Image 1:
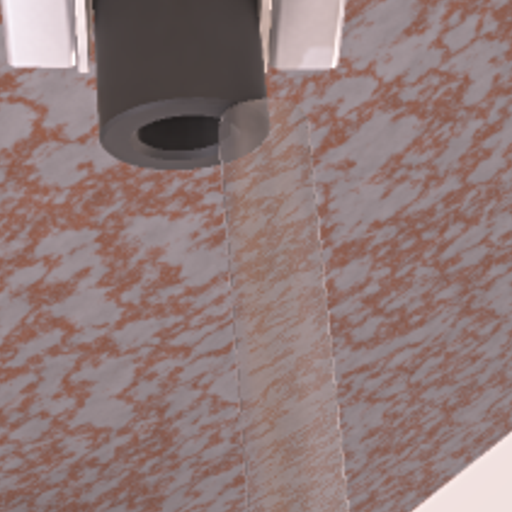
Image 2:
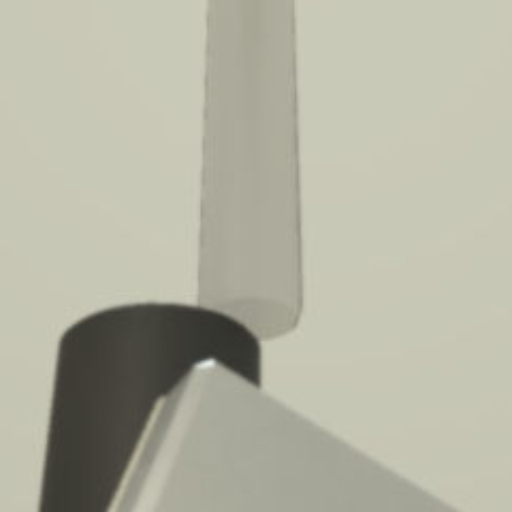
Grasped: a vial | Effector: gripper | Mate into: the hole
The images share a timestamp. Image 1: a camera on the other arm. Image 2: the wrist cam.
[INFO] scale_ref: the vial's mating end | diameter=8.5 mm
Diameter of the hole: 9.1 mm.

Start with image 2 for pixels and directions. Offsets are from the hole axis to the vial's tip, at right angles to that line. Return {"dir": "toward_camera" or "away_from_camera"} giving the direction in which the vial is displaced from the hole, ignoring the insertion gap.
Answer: {"dir": "toward_camera"}

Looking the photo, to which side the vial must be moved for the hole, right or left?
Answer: Left

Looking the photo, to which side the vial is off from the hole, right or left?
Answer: Right

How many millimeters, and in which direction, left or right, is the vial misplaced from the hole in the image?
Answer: 7.1 mm, right
